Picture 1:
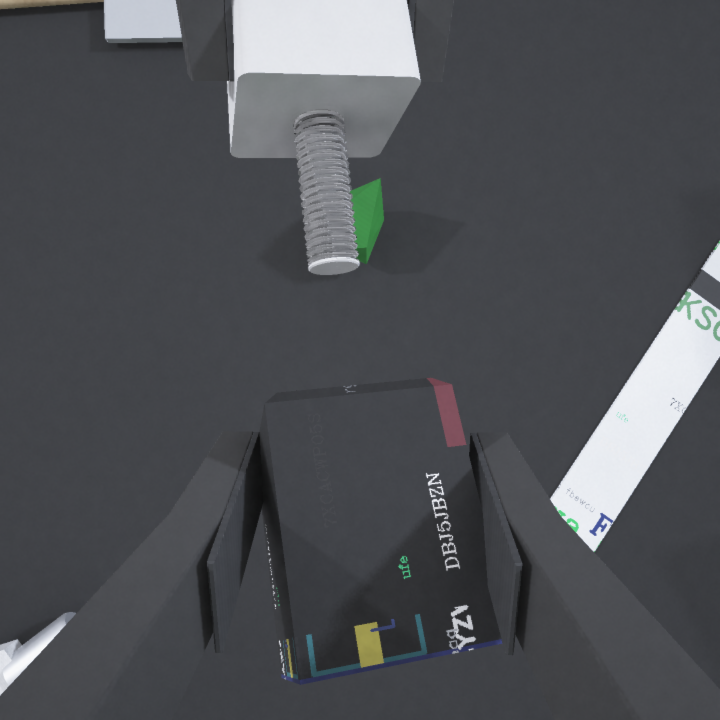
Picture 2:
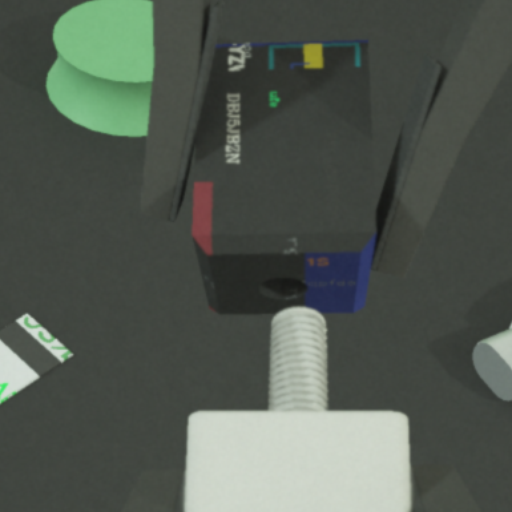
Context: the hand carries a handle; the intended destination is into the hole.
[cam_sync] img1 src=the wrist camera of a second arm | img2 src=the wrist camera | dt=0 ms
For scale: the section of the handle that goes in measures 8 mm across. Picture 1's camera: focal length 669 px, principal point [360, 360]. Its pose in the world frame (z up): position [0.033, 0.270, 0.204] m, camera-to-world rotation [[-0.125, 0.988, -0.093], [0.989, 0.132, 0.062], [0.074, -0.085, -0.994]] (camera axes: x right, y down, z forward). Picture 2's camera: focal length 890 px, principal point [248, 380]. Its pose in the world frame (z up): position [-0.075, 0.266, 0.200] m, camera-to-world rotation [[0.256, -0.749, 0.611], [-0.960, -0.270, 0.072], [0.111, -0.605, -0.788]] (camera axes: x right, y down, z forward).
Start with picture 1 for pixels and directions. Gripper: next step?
Swing the handle's back end 4° to the left and 14° away from the viewer, pivoting on its tip. Shift the handle 2.4 mm to the left and 21.0 mm away from the viewer. Then slide it straight in.
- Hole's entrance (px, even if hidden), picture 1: [344, 411]
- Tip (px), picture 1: [334, 268]
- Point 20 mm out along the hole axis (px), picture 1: [326, 307]
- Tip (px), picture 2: [298, 323]
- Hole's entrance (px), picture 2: [283, 288]
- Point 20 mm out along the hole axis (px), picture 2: [283, 399]
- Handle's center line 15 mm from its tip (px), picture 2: [298, 411]
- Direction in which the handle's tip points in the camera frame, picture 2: [0.04, -0.82, 0.57]
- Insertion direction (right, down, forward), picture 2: [0.01, -0.94, 0.34]
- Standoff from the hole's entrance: 15.8 mm
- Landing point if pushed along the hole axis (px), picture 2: [297, 226]
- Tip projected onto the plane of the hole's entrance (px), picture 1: [351, 365]
